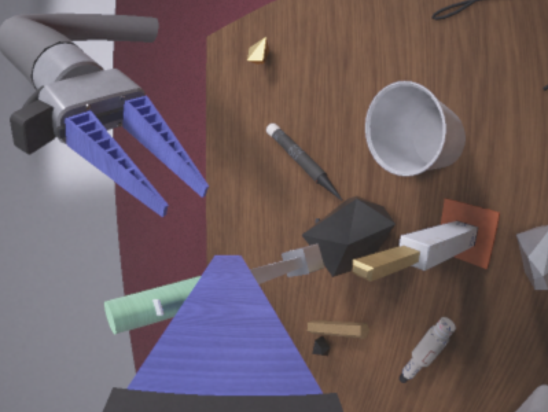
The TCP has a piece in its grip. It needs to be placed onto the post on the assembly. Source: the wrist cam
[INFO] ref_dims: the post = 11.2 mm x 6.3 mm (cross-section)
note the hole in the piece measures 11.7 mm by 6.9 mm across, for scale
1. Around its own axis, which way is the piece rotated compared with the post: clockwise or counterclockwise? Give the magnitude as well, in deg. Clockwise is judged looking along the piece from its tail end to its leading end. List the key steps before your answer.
Across its leading end, its midline runs from x=307, y=246 to x=313, y=270
Matched to the post, that would run from x=311, y=246 to x=309, y=269
So it's rolled about 27° counterclockwise
Answer: 27 degrees counterclockwise
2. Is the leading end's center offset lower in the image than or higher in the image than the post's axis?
Higher
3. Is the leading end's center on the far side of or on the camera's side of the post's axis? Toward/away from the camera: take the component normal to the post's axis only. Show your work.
Leading end at x=310, y=258, post at x=360, y=271
Gap along the axis ≈ 4.5 mm
Pushed straight on, it lands at x=316, y=256
Its miss has a component of 38.2 px away from the camera
Scale that way ≈ 1.54 px/mm
Offset = 38.2 / 1.54 = 24.8 mm
Answer: Far side
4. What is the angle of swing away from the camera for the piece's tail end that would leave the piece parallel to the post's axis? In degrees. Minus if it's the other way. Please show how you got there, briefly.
Leading end at x=310, y=258
50 mm back along its center line: x=220, y=286
If it were straight, that would be at x=220, y=278
The difference has a component of 1.6 px away from the camera
At about 1.1 px/mm, that's 1.6 / 1.1 = 1.5 mm
Its tail end leans asin(1.5 / 50) = 2° that way, so its leading end points towards the camera
Answer: -2
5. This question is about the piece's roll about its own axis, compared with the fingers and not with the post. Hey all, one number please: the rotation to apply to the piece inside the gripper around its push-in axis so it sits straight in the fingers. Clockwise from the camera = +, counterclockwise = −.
27°
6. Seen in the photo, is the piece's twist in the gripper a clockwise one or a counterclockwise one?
It's a counterclockwise twist.
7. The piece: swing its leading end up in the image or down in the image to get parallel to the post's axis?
Down
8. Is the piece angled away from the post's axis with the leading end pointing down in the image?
No
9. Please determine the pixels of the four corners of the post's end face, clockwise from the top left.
x=353, y=264, x=367, y=271, x=366, y=277, x=352, y=271
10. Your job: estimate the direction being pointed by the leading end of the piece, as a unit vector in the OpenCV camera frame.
[0.87, -0.21, 0.45]
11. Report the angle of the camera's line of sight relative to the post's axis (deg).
40
